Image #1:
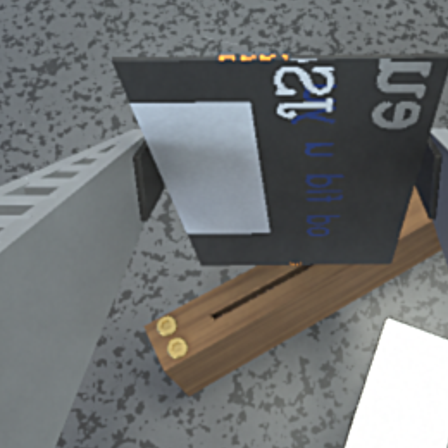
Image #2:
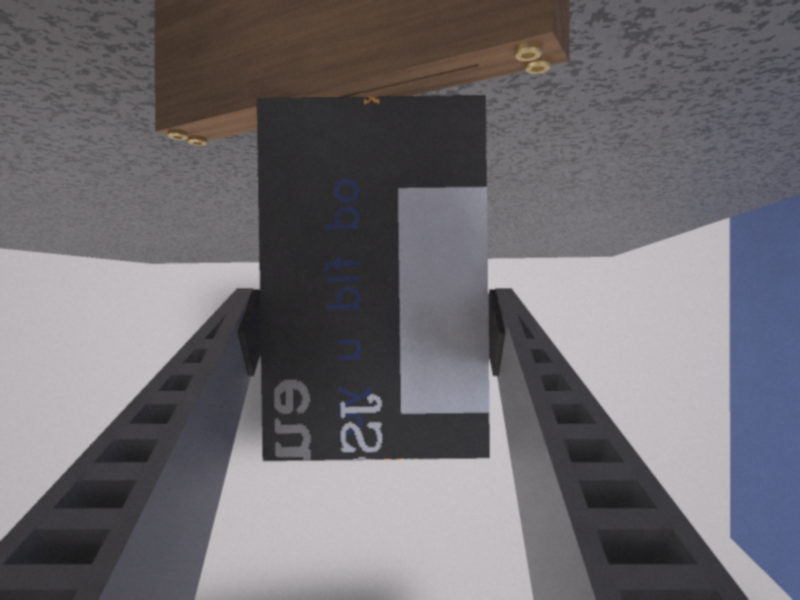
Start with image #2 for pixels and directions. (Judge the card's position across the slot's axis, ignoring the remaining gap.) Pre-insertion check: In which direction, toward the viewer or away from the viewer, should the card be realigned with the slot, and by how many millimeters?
Toward the viewer, 1 mm
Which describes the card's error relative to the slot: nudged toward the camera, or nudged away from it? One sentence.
It's nudged away from the camera.
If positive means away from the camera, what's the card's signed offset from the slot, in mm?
+1 mm
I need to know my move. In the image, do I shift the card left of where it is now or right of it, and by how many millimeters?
Left of it, 1 mm
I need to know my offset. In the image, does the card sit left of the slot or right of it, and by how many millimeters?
Right of it, 1 mm
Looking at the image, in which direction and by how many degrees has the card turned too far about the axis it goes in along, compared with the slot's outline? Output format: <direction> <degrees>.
clockwise 29.9
